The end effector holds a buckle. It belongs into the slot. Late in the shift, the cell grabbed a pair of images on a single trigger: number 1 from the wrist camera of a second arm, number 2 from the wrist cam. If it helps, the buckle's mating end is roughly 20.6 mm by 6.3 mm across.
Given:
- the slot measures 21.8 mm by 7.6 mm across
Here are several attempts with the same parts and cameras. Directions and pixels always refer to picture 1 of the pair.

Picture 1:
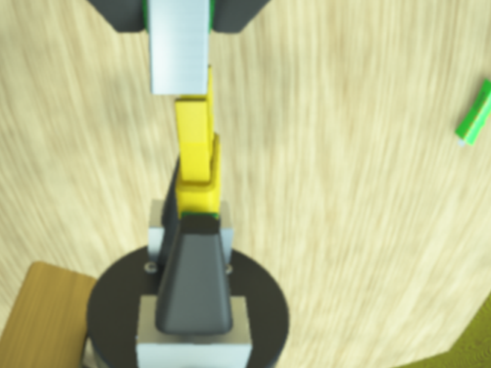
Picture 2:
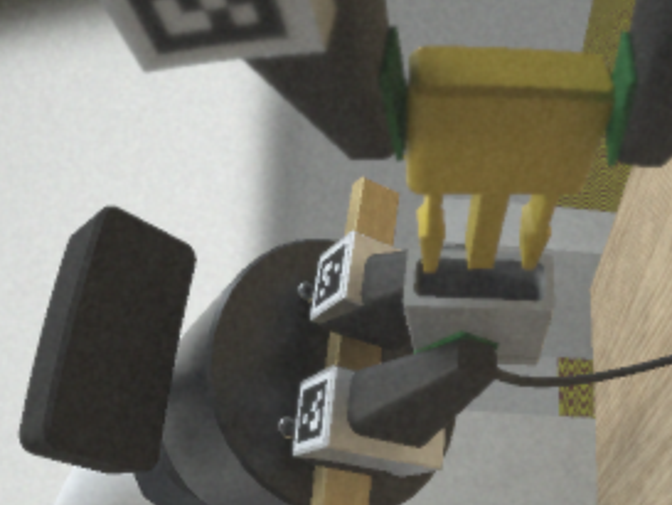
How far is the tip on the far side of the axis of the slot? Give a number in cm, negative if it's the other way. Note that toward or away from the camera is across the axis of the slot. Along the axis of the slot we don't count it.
0.0
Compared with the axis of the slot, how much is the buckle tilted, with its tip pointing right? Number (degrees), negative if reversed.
-4
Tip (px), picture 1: (194, 81)
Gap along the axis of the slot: 0.2 cm

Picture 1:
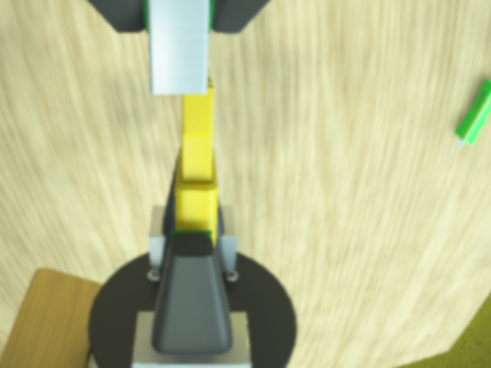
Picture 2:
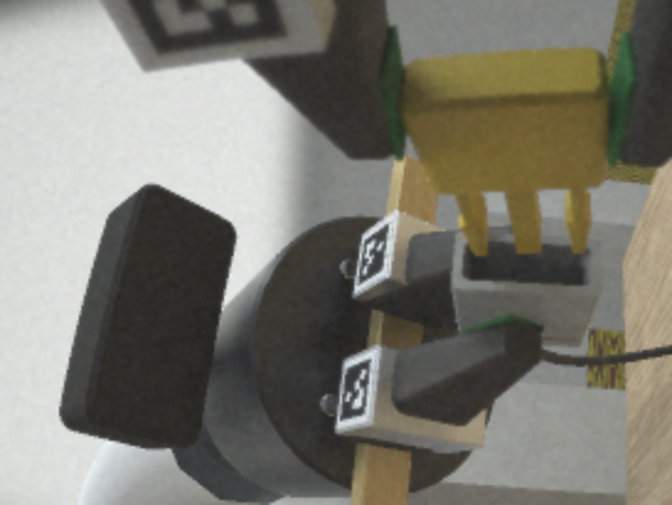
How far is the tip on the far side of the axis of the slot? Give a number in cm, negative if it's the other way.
0.0
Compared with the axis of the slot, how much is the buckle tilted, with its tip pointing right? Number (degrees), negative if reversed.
0
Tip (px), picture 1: (197, 77)
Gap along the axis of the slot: 0.1 cm

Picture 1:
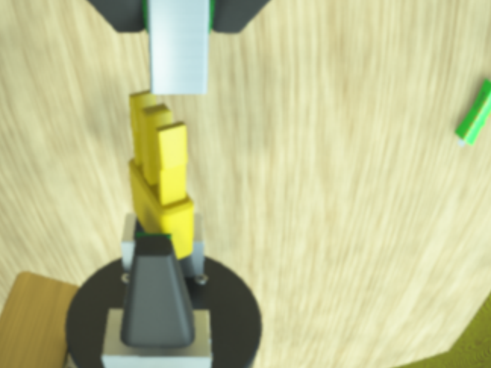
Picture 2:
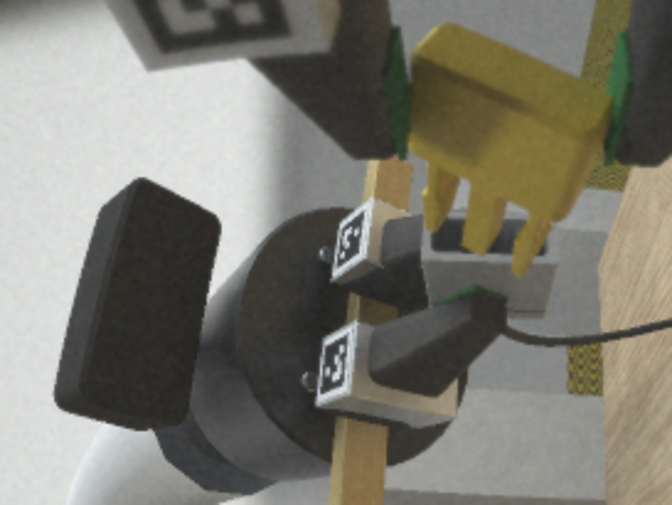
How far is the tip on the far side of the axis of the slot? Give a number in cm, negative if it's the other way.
-0.1
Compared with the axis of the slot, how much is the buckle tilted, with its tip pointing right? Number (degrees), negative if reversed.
0
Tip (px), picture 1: (155, 108)
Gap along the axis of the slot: 0.8 cm

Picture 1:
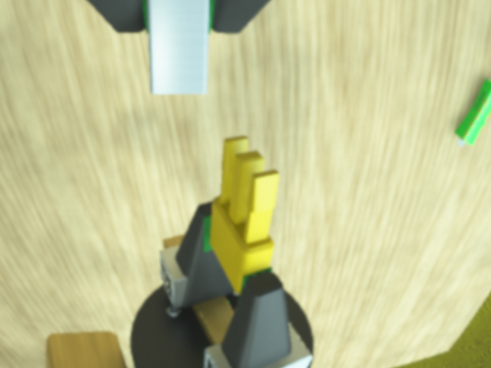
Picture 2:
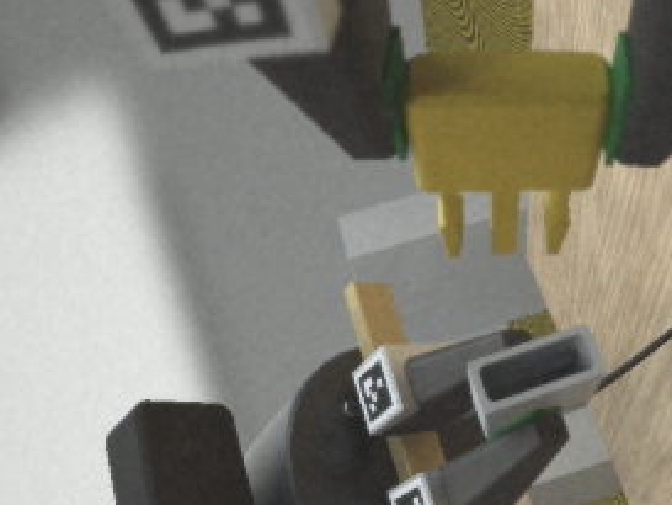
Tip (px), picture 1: (250, 155)
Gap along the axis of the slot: 2.1 cm

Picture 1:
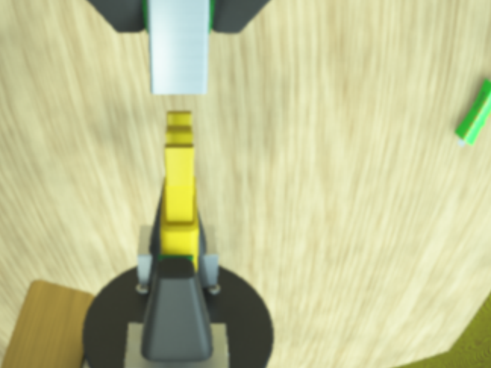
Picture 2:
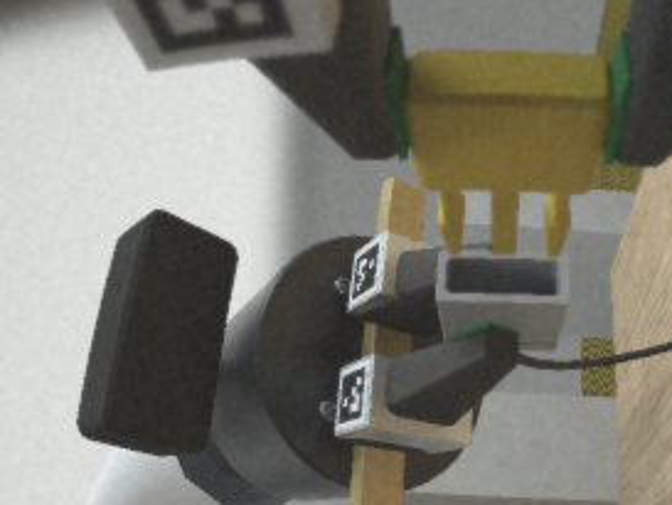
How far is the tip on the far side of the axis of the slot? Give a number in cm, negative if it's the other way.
0.0
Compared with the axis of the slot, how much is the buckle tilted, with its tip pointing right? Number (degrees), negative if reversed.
0
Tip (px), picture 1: (179, 127)
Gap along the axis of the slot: 1.4 cm

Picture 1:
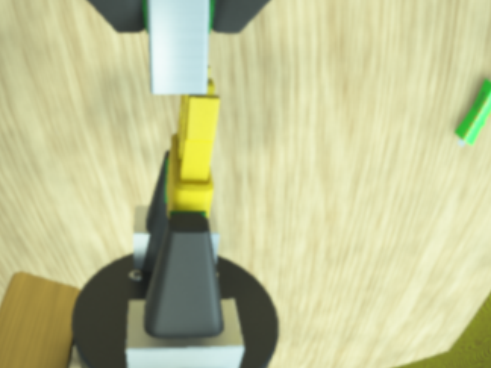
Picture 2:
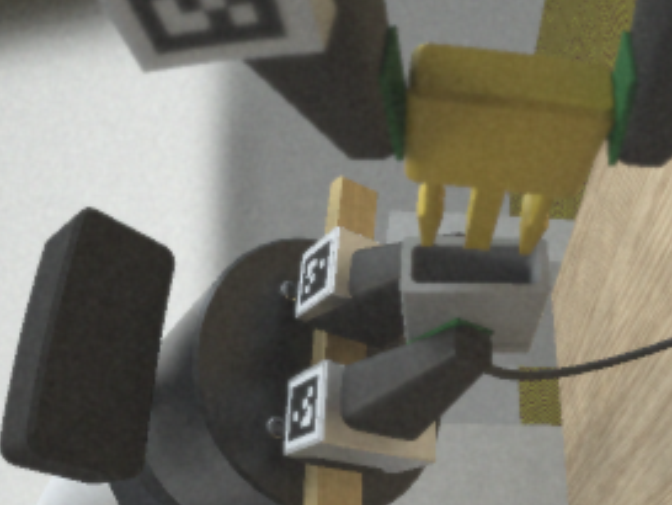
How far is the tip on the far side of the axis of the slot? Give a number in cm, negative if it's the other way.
0.0
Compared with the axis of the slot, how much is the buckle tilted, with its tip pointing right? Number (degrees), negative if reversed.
5
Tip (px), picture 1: (200, 79)
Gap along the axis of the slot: 0.2 cm
